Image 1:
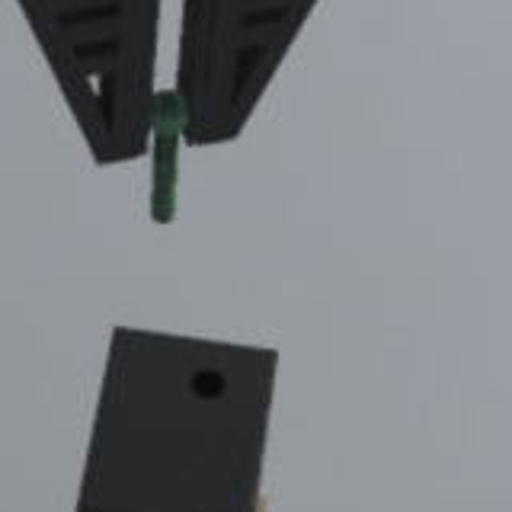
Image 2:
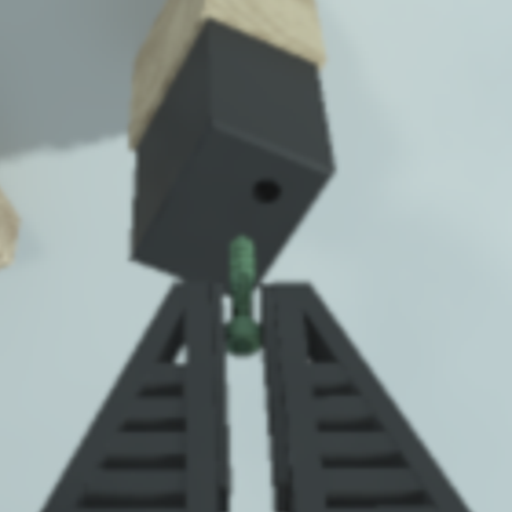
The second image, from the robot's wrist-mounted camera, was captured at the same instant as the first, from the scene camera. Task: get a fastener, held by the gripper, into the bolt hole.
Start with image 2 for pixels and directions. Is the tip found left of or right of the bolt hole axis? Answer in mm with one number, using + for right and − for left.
-4.0
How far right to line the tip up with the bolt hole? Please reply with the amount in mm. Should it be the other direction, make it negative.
4.0
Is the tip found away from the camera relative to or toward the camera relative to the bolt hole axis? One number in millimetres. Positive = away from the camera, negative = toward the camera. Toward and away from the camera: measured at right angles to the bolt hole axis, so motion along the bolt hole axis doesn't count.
-8.4
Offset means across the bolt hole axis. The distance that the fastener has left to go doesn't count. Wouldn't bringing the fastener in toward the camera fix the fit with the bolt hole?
No
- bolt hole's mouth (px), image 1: [207, 384]
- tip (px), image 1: [162, 215]
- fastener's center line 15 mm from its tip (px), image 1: [166, 131]
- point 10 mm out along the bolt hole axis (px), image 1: [213, 334]
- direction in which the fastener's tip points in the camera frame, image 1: [0.02, 0.53, 0.85]
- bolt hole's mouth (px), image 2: [266, 191]
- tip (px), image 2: [241, 246]
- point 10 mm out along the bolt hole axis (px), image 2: [269, 230]
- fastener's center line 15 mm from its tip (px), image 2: [242, 320]
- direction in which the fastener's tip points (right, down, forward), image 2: [0.04, -0.65, 0.76]
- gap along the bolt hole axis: 24.6 mm
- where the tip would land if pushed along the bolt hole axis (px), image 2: [236, 146]
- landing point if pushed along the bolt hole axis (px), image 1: [152, 342]
